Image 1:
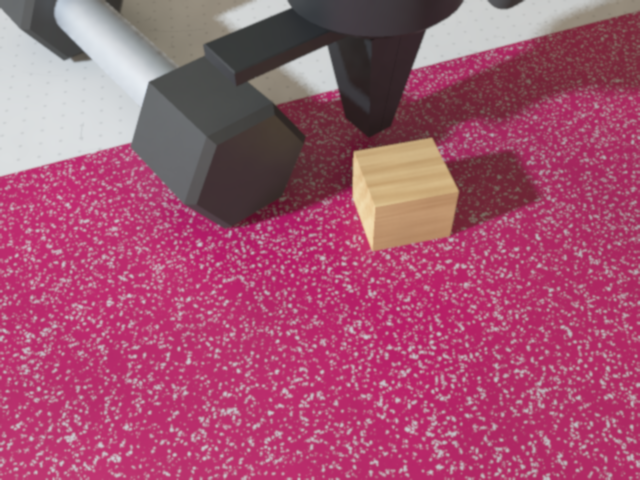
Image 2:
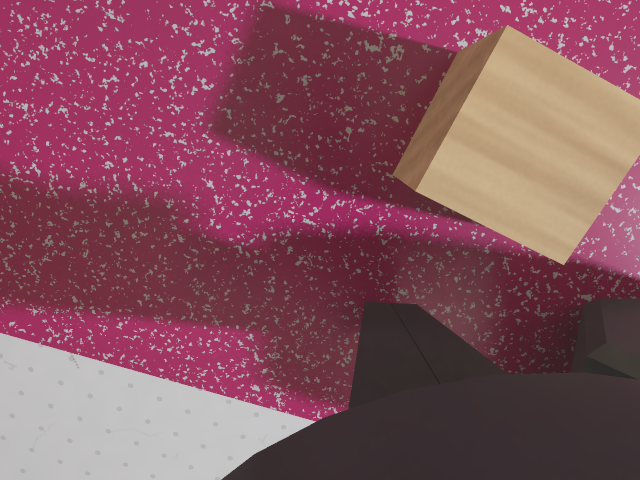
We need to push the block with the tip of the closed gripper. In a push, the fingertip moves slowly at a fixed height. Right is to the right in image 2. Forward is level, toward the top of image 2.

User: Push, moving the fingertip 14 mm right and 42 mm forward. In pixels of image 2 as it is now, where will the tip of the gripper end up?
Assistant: (458, 159)

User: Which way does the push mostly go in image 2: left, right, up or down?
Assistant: up

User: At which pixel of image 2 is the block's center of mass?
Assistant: (506, 149)

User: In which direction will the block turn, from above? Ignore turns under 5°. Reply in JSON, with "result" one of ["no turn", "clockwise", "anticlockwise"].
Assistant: {"result": "clockwise"}
